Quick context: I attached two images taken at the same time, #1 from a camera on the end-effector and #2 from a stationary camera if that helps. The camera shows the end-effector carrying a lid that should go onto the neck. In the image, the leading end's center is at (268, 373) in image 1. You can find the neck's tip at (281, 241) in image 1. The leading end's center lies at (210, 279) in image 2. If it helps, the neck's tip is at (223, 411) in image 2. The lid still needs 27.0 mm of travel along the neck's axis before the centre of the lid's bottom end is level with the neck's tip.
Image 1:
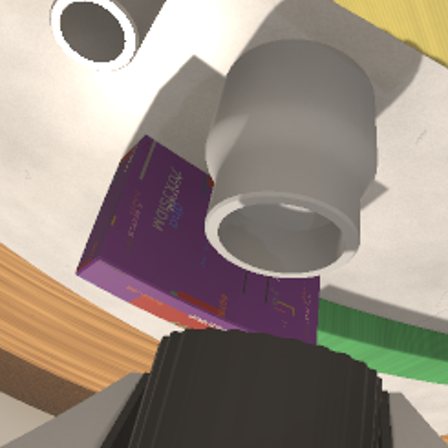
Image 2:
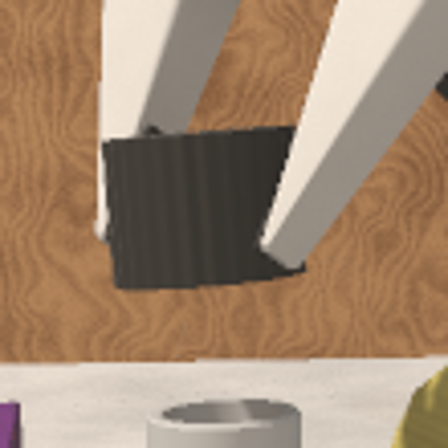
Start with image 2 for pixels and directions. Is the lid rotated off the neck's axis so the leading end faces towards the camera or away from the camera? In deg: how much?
2 degrees towards
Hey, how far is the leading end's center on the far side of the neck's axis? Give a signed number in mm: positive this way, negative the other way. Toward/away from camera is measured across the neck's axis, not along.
-1.9
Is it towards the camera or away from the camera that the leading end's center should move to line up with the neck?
Away
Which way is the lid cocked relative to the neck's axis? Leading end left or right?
Right
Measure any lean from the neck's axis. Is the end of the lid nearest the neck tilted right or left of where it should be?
right
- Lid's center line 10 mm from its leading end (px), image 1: (259, 426)
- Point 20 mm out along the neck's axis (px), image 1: (271, 333)
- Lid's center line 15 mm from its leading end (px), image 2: (204, 203)
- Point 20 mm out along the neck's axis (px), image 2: (220, 312)
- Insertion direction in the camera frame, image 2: [0.02, 1.00, 0.06]
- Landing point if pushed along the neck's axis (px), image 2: (214, 414)
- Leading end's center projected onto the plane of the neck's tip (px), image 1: (282, 249)
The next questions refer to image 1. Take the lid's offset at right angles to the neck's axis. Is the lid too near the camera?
No
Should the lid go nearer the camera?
Yes
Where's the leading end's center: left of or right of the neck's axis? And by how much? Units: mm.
0.3 mm right
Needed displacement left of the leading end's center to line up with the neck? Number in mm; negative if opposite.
0.3
